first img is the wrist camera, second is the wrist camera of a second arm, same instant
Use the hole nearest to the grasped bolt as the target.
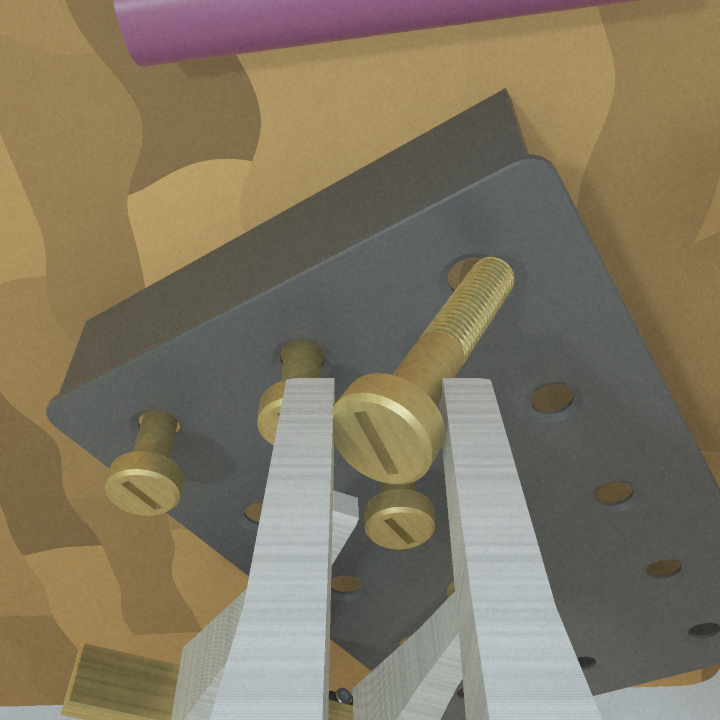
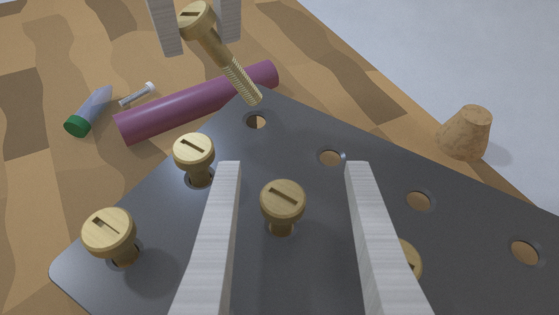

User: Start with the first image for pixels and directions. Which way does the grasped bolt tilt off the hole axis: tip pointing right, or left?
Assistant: Right
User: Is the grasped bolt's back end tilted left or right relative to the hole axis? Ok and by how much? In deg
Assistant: 24° left
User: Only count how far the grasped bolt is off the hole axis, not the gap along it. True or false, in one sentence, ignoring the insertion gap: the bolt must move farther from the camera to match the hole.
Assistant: True, it must move farther from the camera.
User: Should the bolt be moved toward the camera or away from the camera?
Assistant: away from the camera
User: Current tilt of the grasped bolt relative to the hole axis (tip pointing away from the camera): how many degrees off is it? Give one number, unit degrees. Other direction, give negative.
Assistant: 13
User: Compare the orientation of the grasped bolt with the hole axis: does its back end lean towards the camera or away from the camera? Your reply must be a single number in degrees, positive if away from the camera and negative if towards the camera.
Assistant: -13
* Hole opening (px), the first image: [472, 280]
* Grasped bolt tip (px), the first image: [493, 275]
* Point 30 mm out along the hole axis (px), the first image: [492, 394]
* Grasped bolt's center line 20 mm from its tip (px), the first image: [453, 333]
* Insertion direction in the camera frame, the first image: [0.00, -0.68, 0.73]
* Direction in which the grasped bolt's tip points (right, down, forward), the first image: [0.44, -0.53, 0.73]
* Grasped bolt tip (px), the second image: [255, 99]
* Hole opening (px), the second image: [255, 120]
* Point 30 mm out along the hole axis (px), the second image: [253, 65]
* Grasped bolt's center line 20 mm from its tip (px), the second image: [232, 69]
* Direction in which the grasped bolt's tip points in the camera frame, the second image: [0.42, 0.51, 0.75]
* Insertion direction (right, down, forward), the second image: [-0.02, 0.64, 0.77]
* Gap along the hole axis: 6.5 mm
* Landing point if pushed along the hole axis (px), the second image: [255, 110]
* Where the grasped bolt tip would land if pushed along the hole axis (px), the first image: [489, 254]
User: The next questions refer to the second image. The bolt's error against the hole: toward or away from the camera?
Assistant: Away
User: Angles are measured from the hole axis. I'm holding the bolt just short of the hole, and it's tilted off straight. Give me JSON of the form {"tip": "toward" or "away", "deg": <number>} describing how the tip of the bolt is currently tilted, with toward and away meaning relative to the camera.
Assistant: {"tip": "away", "deg": 4}
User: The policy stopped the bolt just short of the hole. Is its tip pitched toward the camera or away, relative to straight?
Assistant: Its tip is pitched away from the camera.
